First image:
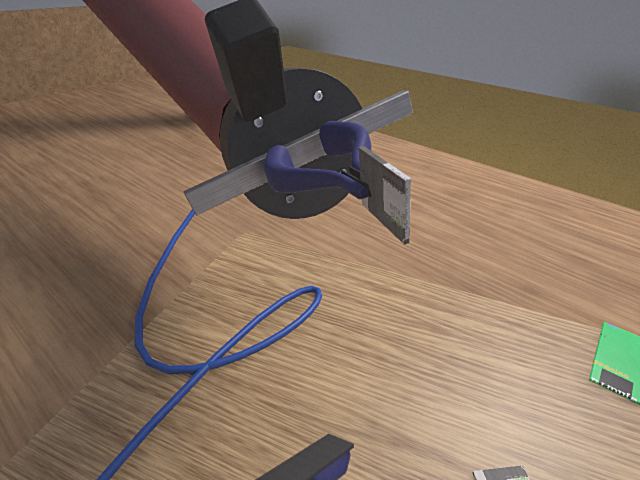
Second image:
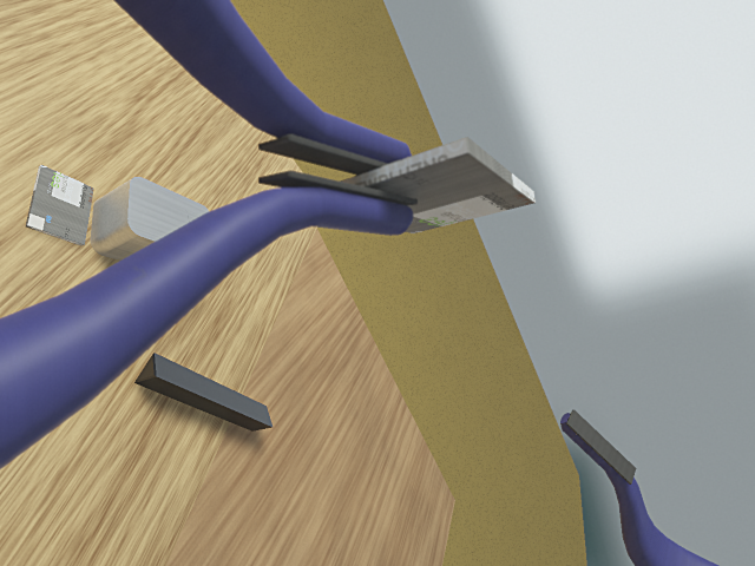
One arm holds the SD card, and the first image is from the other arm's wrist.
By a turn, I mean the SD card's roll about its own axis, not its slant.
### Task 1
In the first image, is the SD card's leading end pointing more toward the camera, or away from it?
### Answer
toward

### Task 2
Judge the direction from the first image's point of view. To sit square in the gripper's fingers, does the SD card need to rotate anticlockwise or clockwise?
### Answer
anticlockwise

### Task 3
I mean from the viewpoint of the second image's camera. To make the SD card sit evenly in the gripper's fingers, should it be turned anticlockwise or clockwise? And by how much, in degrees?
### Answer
10 degrees clockwise
